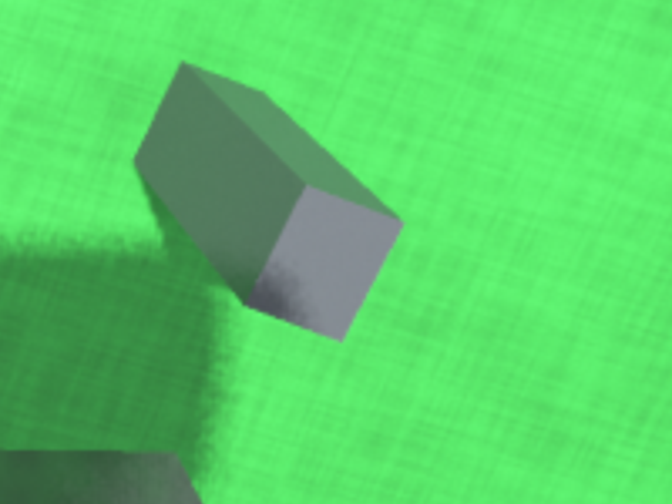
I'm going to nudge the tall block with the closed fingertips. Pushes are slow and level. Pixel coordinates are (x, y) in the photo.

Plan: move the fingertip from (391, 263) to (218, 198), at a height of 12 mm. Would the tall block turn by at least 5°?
Yes.
